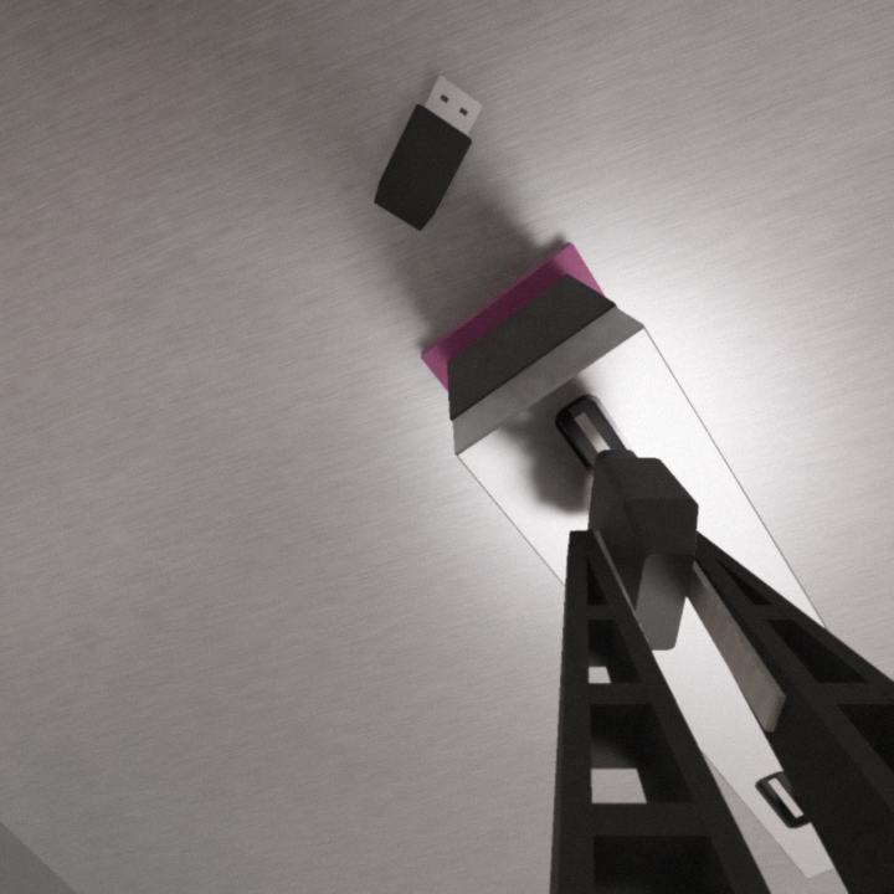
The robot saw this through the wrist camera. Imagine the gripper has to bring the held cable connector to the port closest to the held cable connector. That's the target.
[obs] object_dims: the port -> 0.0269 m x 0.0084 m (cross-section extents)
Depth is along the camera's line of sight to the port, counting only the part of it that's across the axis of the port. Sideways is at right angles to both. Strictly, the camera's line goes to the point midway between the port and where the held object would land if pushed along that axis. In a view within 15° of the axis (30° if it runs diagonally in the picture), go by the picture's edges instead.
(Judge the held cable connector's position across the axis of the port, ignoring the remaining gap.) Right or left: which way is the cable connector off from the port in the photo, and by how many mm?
Left, 5 mm
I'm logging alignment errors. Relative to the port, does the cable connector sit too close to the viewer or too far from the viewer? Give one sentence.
It sits too far from the viewer.
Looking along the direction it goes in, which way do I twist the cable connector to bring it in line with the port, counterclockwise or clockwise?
Twist it 37° counterclockwise.
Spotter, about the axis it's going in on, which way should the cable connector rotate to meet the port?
Counterclockwise
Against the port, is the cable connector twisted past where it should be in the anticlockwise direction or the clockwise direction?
clockwise
